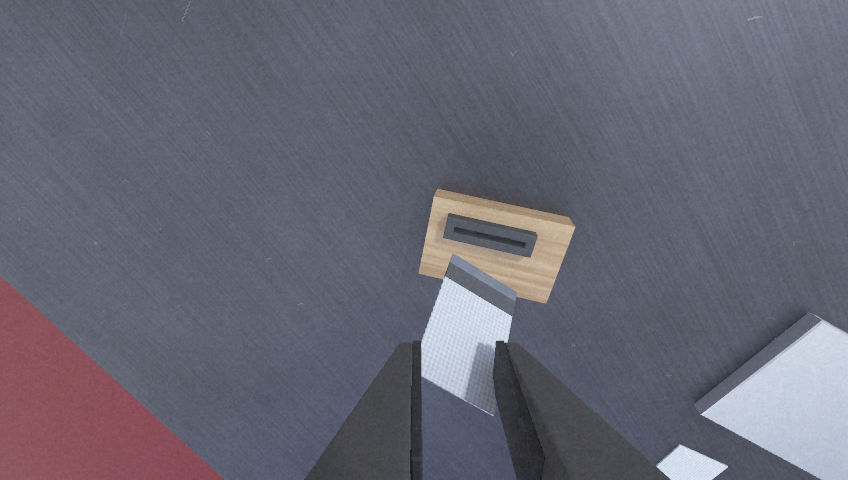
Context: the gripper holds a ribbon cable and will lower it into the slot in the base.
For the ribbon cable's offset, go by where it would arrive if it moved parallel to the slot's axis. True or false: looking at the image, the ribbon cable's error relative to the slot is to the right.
False
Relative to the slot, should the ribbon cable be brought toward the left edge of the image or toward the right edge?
It should be brought toward the right edge.
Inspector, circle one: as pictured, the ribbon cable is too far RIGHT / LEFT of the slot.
Left
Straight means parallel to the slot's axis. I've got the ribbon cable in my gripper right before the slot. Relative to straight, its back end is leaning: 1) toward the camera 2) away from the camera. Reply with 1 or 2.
2
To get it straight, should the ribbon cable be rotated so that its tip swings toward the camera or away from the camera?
Away from the camera
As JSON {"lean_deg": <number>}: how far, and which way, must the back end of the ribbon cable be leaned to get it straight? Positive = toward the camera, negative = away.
{"lean_deg": 22.9}
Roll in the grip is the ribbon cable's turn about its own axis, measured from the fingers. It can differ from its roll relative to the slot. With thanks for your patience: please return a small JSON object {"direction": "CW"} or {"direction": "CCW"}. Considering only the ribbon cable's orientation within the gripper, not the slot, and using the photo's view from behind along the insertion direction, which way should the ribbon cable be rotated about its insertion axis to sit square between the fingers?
{"direction": "CCW"}
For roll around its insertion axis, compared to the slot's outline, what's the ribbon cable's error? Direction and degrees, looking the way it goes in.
Clockwise 22.8°
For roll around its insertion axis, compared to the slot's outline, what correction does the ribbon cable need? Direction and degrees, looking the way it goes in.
Counterclockwise 22.8°
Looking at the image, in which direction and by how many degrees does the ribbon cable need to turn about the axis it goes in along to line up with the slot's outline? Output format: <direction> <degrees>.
counterclockwise 22.8
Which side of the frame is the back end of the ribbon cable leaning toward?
Left
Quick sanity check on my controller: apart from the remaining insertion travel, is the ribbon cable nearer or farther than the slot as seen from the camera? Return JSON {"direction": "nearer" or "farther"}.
{"direction": "farther"}
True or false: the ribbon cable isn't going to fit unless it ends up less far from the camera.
True
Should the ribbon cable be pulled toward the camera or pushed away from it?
pulled
